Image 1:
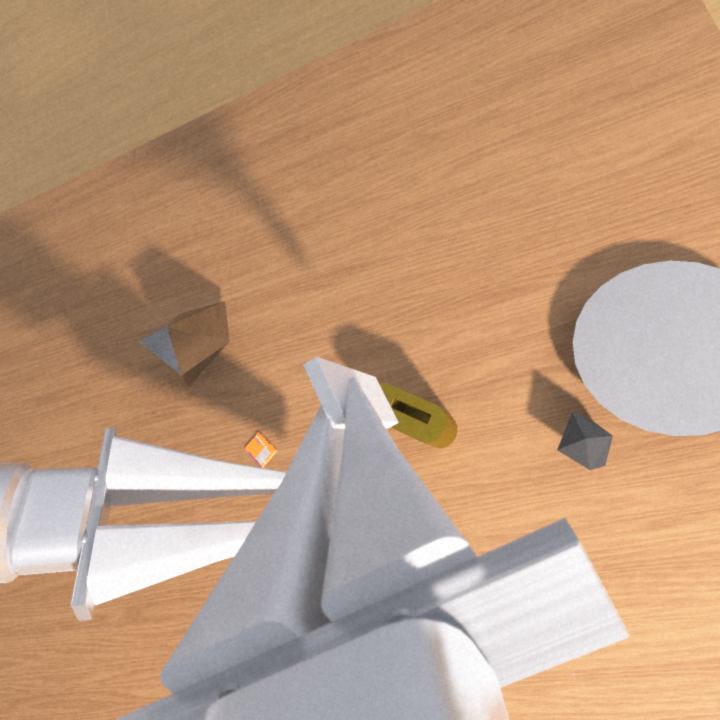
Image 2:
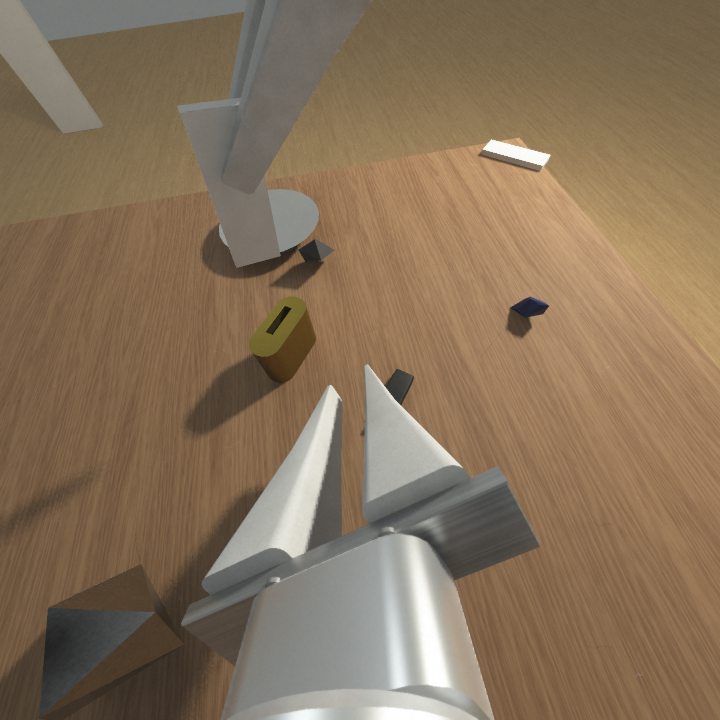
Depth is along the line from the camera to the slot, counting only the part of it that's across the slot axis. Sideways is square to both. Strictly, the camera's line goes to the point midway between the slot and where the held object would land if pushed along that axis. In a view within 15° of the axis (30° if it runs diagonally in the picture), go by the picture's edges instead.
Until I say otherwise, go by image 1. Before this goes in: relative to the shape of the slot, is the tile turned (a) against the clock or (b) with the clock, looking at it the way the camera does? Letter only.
b
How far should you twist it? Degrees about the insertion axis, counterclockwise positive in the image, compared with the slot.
+39
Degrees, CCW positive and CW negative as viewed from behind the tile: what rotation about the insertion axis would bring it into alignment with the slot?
39°
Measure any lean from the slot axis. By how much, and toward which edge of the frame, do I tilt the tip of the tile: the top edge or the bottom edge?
5° toward the bottom edge
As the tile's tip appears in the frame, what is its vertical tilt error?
Tip tilted up
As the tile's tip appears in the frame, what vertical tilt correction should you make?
Tip tilted down
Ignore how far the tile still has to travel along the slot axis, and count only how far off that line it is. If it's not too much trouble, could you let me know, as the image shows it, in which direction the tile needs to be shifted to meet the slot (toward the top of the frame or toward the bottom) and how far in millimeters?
Toward the top of the frame, 3.8 mm
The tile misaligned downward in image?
Yes
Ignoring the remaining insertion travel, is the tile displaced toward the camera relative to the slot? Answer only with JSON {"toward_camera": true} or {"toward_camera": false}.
{"toward_camera": true}
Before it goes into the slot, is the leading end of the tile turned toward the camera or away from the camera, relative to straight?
away
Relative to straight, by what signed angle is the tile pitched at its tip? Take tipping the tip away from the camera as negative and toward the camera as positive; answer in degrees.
-5°
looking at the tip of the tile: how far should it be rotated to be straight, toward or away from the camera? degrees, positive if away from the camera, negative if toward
-5°
